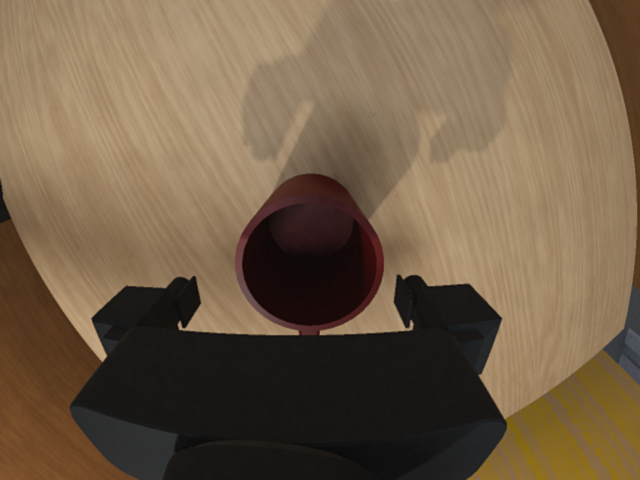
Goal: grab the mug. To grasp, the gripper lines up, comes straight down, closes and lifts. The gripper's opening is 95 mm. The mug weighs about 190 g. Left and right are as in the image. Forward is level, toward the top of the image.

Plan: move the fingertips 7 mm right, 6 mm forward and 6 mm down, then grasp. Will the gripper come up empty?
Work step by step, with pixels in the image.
Open fingertips: (212, 274) and (405, 272)
Their height above the table: 83 mm
Way in: clear.
The fingers overlap it by 5 mm from their tips.
Width at the pads: 67 mm
Once gripped, the pads press on it head-on.
Weight: about 190 g
Center of mass: (310, 245), 3 mm horizontally from the middle of where it's gripped
The pads can hold that.
Answer: No

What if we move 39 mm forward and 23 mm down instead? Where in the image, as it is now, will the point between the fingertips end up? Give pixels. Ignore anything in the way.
(295, 198)

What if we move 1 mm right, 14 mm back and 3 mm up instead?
(298, 319)

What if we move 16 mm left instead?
(260, 290)

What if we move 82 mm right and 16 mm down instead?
(446, 272)
